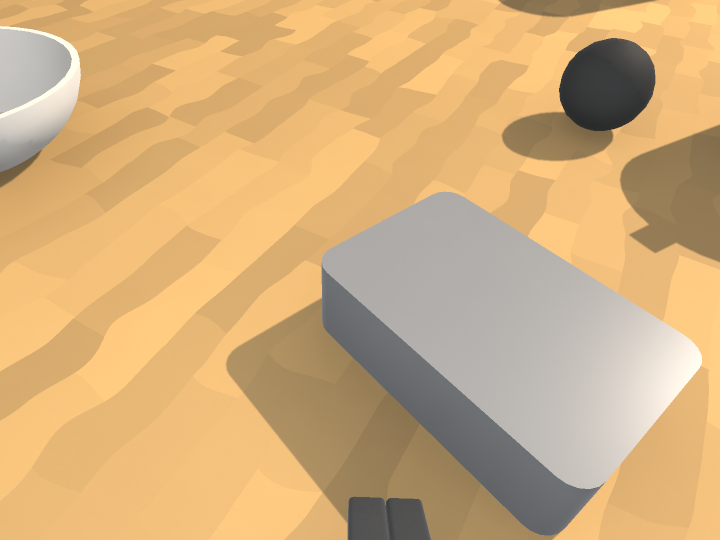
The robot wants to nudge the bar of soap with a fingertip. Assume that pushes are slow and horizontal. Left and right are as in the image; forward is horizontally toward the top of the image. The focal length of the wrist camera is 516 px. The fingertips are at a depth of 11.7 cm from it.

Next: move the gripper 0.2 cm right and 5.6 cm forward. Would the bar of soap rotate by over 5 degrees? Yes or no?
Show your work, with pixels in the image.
The push goes from (384, 513) to (384, 322).
In the image, it goes mostly up.
The center of mass is at (487, 333). Projected to the push's height, it's at (485, 339).
The push's line passes left of the center of mass.
Pushing up, left of the center of mass, turns it clockwise.
Answer: Yes
